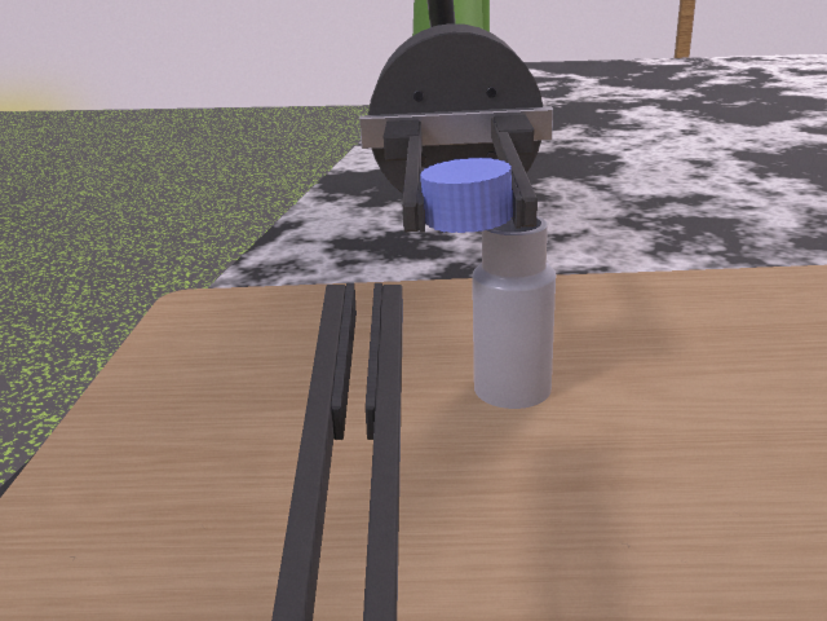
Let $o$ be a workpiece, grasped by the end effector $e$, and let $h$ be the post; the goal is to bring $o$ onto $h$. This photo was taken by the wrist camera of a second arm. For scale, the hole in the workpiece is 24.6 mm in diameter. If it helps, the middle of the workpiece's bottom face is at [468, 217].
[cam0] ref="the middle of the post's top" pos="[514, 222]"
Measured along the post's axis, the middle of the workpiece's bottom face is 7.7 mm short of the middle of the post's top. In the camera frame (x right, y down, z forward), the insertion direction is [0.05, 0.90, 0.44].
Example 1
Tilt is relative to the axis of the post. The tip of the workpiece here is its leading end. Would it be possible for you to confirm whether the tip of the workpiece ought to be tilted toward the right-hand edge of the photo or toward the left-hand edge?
It ought to be tilted toward the left-hand edge.
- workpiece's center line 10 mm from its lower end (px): [466, 188]
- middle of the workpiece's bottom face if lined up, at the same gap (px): [514, 202]
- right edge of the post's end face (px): [546, 222]
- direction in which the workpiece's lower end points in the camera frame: [0.10, 0.89, 0.44]
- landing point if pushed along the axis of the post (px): [469, 239]
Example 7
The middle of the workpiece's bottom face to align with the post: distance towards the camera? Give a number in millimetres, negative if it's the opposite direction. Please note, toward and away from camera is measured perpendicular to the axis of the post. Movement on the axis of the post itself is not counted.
-15.4
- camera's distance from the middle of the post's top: 25.8 cm
